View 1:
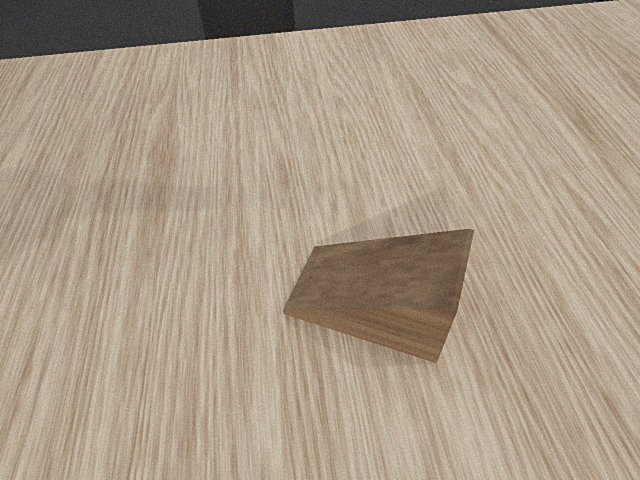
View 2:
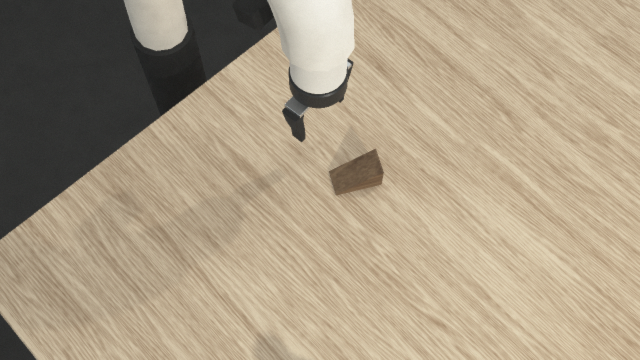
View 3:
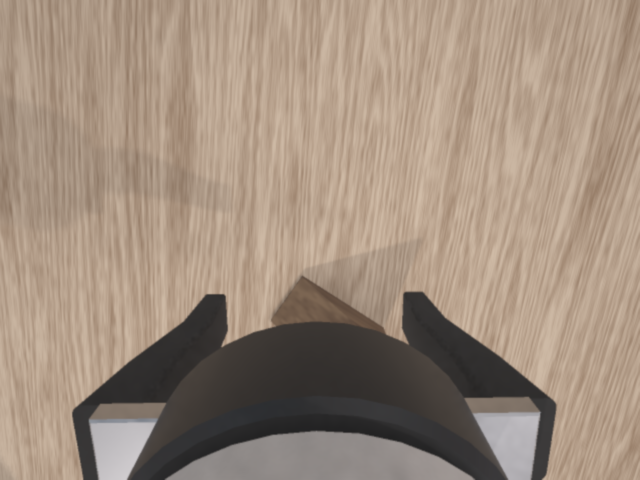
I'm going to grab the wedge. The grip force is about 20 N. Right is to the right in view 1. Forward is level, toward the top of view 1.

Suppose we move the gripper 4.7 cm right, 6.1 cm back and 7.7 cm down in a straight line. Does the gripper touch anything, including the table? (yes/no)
no
